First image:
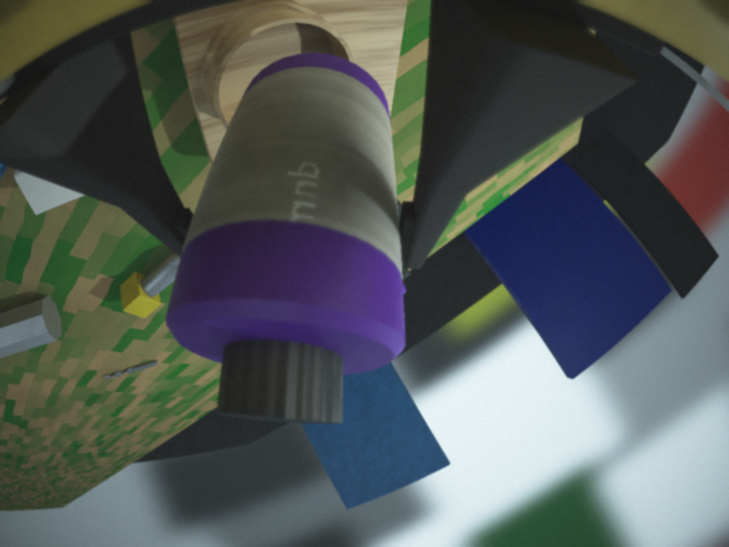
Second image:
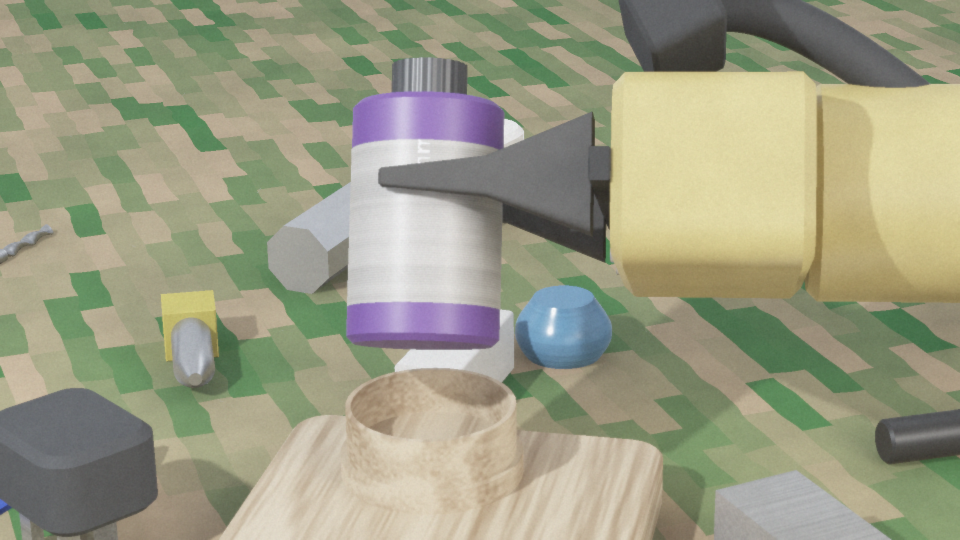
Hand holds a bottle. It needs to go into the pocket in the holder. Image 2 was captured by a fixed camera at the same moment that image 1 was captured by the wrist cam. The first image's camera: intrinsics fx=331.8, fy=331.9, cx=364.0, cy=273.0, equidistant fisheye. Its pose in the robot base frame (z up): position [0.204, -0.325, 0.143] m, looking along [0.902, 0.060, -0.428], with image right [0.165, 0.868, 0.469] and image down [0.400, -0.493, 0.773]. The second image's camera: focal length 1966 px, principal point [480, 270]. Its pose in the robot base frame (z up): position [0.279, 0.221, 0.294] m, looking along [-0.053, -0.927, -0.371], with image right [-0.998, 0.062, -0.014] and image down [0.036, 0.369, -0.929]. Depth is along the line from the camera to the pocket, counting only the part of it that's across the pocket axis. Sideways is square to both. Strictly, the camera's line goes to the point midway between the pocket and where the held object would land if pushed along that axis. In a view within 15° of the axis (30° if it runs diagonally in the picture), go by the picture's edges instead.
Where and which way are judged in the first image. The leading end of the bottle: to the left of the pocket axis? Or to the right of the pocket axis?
right
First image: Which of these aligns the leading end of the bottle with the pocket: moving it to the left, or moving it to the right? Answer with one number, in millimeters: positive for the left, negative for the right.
1
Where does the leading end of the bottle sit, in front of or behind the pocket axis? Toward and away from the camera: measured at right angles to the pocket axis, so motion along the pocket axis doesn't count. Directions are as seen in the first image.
behind
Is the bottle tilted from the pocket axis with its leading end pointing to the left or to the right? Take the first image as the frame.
right
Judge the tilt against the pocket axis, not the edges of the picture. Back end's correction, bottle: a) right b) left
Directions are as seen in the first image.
a
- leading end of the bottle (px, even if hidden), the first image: [314, 115]
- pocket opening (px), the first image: [288, 87]
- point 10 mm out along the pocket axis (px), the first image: [297, 99]
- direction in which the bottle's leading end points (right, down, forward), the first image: [0.00, -0.89, 0.46]
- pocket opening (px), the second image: [430, 403]
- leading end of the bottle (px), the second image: [422, 345]
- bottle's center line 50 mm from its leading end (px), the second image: [427, 177]
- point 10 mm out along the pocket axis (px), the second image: [429, 372]
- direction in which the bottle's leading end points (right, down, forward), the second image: [-0.02, 0.99, -0.11]
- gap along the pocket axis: 20 mm
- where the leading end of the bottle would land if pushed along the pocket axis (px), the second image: [424, 405]
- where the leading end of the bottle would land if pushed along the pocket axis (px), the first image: [293, 90]
